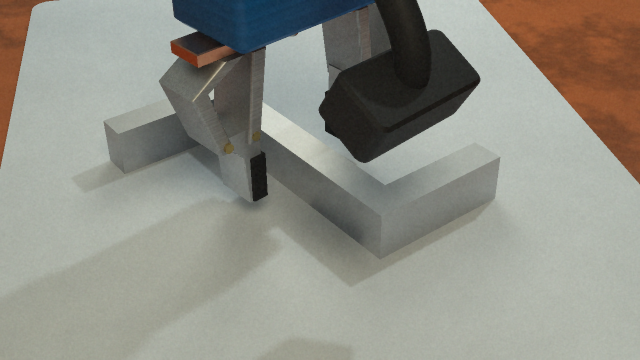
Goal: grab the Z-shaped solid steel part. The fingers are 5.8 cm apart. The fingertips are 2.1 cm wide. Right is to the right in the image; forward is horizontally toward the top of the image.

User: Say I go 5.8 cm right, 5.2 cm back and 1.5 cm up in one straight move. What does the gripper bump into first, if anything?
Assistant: The Z-shaped solid steel part
